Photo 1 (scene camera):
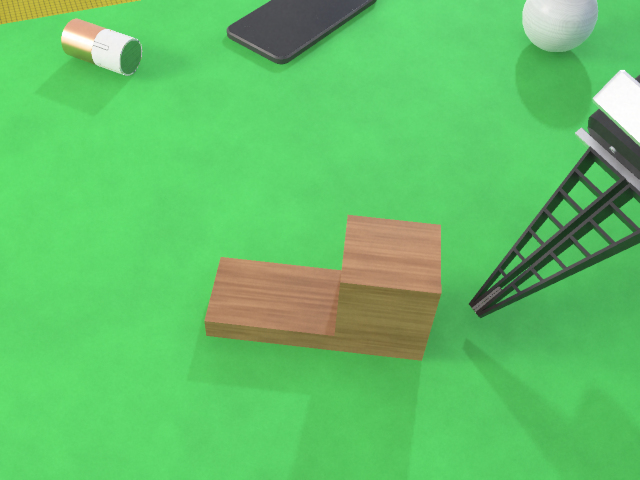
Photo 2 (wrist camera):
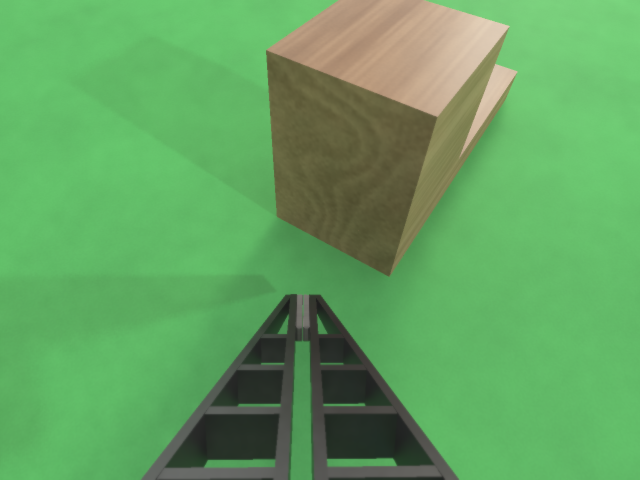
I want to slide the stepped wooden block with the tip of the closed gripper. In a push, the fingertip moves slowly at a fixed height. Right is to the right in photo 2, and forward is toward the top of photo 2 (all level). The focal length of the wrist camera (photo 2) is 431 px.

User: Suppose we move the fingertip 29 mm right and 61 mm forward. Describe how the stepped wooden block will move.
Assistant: It slides along with almost no turn.
